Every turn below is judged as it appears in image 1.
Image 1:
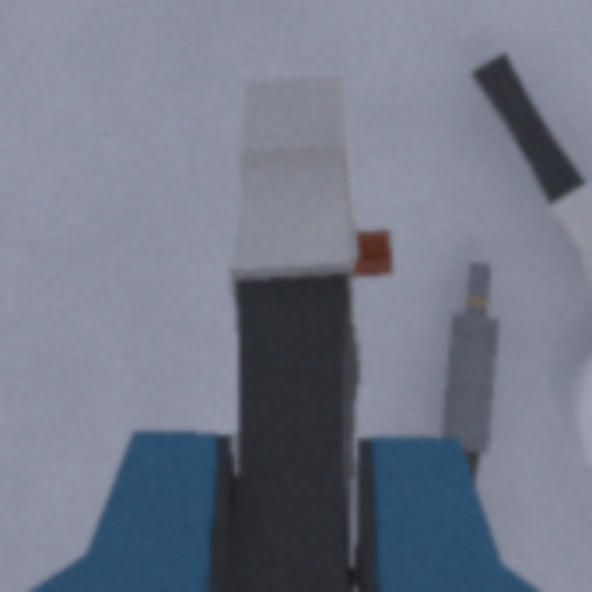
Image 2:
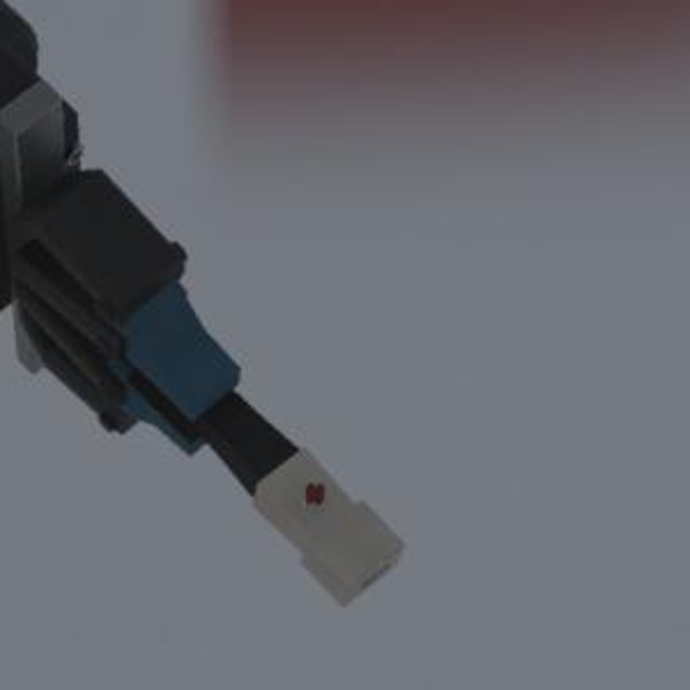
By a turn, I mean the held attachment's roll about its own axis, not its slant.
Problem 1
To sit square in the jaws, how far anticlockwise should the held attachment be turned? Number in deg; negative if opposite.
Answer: -5
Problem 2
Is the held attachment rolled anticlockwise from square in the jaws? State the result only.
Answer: Yes
